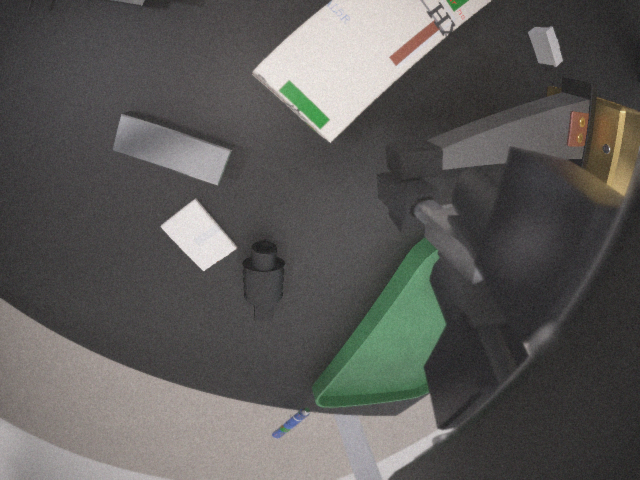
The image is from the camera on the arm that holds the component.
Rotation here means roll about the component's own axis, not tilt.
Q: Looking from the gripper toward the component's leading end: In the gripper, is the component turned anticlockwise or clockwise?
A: Anticlockwise
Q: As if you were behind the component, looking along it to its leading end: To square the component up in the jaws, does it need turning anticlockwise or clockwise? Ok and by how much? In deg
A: 8.6° clockwise
